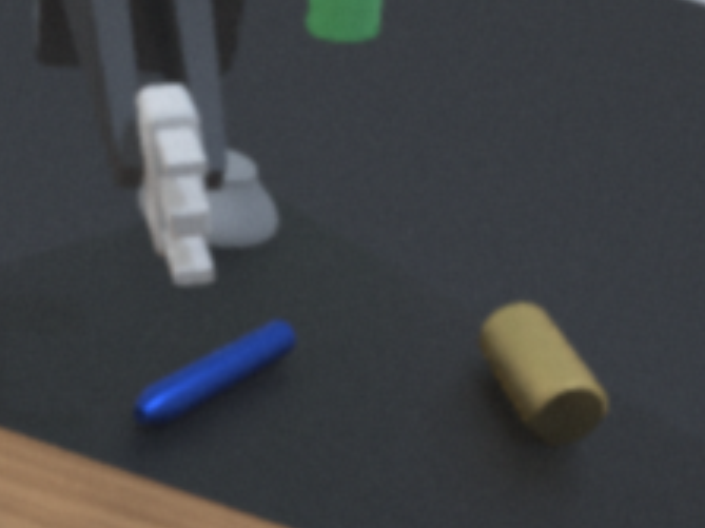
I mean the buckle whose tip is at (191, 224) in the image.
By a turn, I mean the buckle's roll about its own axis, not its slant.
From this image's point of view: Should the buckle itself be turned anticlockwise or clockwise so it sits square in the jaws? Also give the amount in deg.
clockwise, 9°
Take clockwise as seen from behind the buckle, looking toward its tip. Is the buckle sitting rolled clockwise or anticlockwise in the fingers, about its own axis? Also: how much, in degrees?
clockwise, 9°
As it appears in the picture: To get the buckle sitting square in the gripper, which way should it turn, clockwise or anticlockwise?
clockwise
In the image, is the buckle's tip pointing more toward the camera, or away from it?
toward
